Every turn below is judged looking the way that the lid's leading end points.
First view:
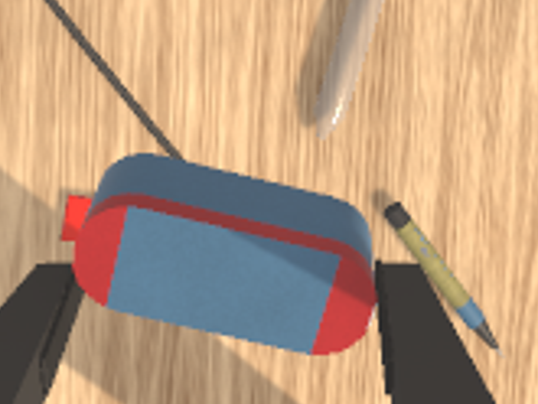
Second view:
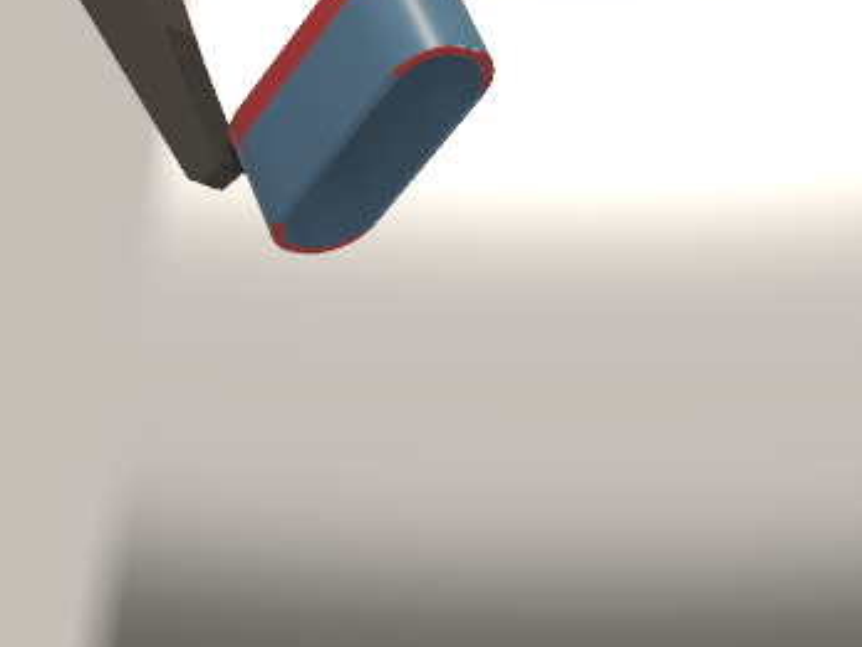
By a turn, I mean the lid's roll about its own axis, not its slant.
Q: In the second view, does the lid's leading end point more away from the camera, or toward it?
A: toward
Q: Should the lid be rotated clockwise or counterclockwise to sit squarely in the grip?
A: counterclockwise
